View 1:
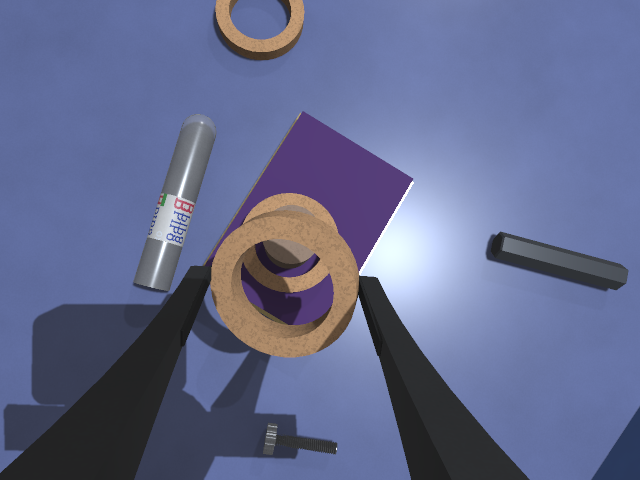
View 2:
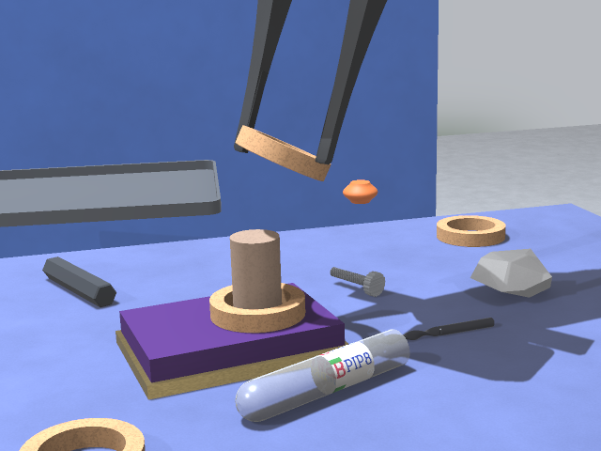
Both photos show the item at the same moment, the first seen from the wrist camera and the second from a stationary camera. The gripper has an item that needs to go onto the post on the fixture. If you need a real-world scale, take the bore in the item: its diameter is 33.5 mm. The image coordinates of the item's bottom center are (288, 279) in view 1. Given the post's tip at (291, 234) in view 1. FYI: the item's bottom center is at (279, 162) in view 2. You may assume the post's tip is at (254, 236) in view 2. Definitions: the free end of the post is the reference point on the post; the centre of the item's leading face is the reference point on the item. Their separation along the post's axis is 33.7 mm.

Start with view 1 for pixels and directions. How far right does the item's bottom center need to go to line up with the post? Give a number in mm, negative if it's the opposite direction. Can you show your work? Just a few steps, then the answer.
Bottom at (288, 279), post at (291, 234)
Gap along the axis ≈ 33.7 mm
Pushed straight on, it lands at (286, 281)
Its miss has a component of 4.6 px left
Scale that way ≈ 2.46 px/mm
Offset = 4.6 / 2.46 = 1.9 mm
So: 1.9

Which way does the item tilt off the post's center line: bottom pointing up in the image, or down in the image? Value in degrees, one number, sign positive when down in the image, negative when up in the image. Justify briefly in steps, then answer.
Bottom at (288, 279)
10 mm back along its center line: (280, 290)
If it were straight, that would be at (289, 278)
The difference has a component of 11.8 px down in the image
At about 3.19 px/mm, that's 11.8 / 3.19 = 3.7 mm
Its back end leans asin(3.7 / 10) = 22° that way, so its bottom points up in the image
So: -22

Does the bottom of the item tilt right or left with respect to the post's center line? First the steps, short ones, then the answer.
Bottom at (288, 279)
10 mm back along its center line: (280, 290)
If it were straight, that would be at (289, 278)
The difference has a component of 8.2 px left
At about 3.19 px/mm, that's 8.2 / 3.19 = 2.6 mm
Its back end leans asin(2.6 / 10) = 15° that way, so its bottom points right
So: right

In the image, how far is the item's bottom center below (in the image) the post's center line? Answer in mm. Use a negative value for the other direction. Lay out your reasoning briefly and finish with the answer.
Bottom at (288, 279), post at (291, 234)
Gap along the axis ≈ 33.7 mm
Pushed straight on, it lands at (286, 281)
Its miss has a component of 47.4 px down in the image
Scale that way ≈ 2.45 px/mm
Offset = 47.4 / 2.45 = 19.3 mm
So: 19.3
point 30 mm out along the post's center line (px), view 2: (252, 176)
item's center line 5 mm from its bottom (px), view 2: (283, 152)
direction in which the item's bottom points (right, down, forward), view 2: [-0.40, 0.91, 0.11]
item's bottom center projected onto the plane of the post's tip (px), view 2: (281, 227)

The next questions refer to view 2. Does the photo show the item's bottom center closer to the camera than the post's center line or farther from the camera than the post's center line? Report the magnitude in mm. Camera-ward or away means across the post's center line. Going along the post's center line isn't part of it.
13.8 mm farther

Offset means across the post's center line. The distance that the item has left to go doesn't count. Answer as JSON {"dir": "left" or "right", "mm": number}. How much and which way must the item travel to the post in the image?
{"dir": "left", "mm": 13.7}
